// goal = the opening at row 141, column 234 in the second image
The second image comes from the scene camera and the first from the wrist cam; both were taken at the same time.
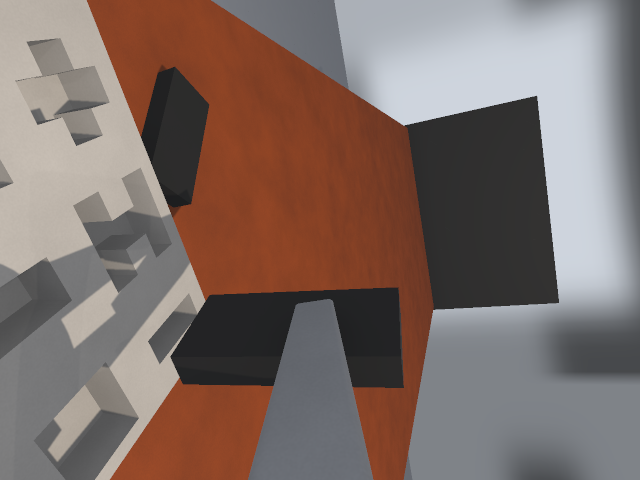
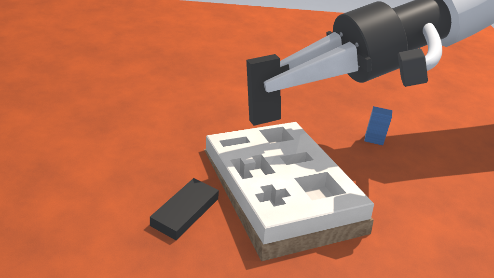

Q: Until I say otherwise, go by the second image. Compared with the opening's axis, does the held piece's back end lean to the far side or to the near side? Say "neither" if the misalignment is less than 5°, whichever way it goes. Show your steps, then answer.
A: If it were straight, the held piece would be seen about 61° from end-on
It's seen about 60° from end-on
Its back end leans 61 - 60 = 1° to the near side, so its tip points to the far side
Answer: neither

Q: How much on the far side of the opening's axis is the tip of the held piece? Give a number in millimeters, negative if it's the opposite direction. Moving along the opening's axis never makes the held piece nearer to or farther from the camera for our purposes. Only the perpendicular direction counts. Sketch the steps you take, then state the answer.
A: The second image: tip at (265, 119), opening at (234, 141)
The first image: tip at (197, 336), opening at (175, 326)
Let g be the gap along the axis, d the offset away from the second image's camera, and s the offset to the right in the second image
s ≈ 34.0 mm
In the second image it looks 26.8 mm out along the axis: 0.85 g + 0.52 d - 0.02 s = 26.8
In the first image it looks 3.2 mm across the axis (down is positive): 0.94 d + 0.33 s = 3.2
Solving: g = 37.5 mm, d = -8.5 mm
Answer: -8.5

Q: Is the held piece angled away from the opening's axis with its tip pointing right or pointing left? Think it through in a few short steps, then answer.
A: Tip at (265, 119)
50 mm back along its center line: (263, 80)
If it were straight, that would be at (268, 80)
The difference has a component of 4.5 px left
At about 0.9 px/mm, that's 4.5 / 0.9 = 5.0 mm
Its back end leans asin(5.0 / 50) = 6° that way, so its tip points right
Answer: Right
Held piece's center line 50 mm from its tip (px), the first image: (325, 334)
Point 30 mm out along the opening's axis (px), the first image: (228, 329)
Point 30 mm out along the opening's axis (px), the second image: (235, 119)
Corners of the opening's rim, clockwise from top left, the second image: (219, 140), (246, 136), (250, 142), (223, 146)
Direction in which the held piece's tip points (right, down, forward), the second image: [0.05, 0.85, 0.53]
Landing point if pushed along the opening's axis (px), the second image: (262, 147)
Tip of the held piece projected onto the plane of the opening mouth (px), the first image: (120, 332)

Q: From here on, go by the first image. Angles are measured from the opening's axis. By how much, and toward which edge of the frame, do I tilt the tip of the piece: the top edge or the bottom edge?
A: 3° toward the top edge

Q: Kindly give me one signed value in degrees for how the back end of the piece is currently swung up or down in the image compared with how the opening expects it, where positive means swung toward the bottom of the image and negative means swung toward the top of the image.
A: -3°

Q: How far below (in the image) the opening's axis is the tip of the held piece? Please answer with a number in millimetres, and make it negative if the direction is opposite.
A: 3.5

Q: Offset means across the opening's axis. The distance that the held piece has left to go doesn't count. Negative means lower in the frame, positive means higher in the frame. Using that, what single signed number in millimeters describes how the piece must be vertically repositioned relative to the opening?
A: +3.5 mm
